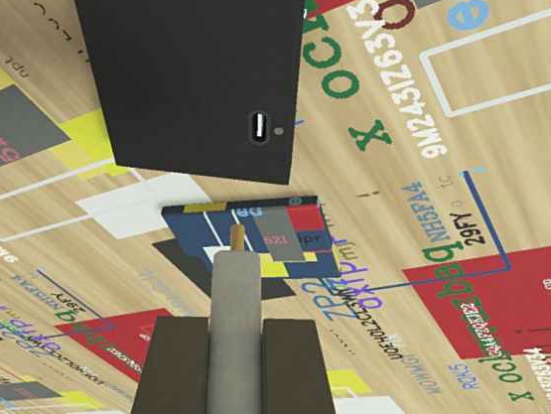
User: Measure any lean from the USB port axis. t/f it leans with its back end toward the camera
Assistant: true

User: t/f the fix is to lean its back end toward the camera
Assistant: false

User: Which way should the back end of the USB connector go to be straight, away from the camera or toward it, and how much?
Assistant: Away from the camera, 4 degrees.

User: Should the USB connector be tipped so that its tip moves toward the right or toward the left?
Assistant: Its tip should move toward the right.

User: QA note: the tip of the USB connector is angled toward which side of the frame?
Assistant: Left

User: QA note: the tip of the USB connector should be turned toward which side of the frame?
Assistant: Right
